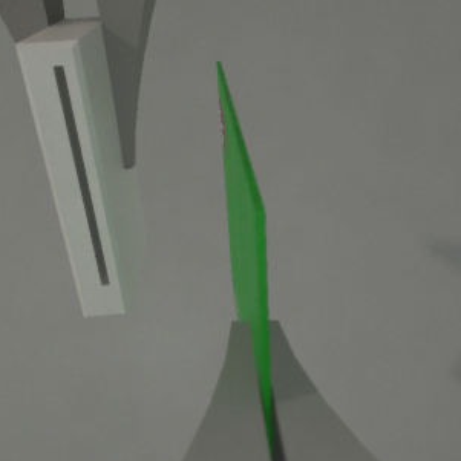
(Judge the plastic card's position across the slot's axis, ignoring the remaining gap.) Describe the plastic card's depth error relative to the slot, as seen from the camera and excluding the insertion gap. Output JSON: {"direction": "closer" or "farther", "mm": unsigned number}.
{"direction": "closer", "mm": 11.3}

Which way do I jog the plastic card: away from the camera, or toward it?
away

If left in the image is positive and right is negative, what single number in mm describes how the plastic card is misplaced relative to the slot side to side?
-33.1 mm

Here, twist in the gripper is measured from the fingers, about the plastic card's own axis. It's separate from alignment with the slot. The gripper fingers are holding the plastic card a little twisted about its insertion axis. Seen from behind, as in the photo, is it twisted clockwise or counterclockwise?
Counterclockwise
